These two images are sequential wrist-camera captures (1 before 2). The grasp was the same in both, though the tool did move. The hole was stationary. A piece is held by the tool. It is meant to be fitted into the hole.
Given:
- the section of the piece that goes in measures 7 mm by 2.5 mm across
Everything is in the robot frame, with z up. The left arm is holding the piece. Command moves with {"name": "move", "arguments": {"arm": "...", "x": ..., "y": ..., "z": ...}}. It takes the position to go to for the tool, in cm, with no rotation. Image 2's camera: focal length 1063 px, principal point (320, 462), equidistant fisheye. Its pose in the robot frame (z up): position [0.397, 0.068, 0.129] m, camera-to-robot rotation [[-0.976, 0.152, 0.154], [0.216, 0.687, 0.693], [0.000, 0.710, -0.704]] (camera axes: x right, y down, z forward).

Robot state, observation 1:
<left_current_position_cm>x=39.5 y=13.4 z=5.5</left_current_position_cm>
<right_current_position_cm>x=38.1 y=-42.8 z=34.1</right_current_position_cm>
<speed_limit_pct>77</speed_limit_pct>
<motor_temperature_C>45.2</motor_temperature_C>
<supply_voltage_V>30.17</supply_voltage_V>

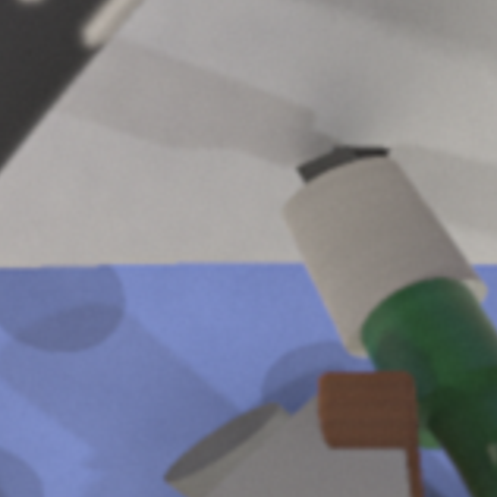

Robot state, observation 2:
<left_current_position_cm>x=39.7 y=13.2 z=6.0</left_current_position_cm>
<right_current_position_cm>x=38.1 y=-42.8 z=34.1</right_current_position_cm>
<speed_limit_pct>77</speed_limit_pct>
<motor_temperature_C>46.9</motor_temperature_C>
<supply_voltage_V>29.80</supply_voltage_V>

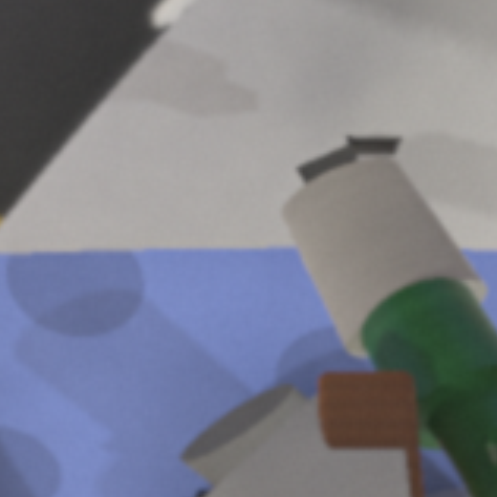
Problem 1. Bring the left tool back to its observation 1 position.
{"name": "move", "arguments": {"arm": "left", "x": 39.5, "y": 13.4, "z": 5.5}}
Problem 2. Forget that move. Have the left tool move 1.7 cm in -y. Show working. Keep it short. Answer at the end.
Now at x=39.7 y=13.2 z=6.0
Move by x=0.0 y=-1.7 z=0.0
x: 39.7 + 0.0 = 39.7
y: 13.2 - 1.7 = 11.5
z: 6.0 + 0.0 = 6.0
=> {"name": "move", "arguments": {"arm": "left", "x": 39.7, "y": 11.5, "z": 6.0}}
